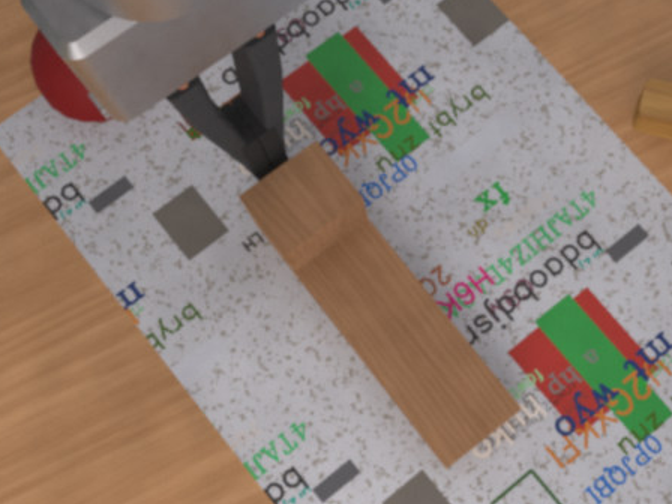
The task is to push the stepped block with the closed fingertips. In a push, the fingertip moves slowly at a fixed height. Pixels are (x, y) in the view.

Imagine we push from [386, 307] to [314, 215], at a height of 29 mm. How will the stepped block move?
It slides along with almost no turn.

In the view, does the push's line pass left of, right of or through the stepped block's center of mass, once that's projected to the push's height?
Through it

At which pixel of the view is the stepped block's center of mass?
[360, 281]
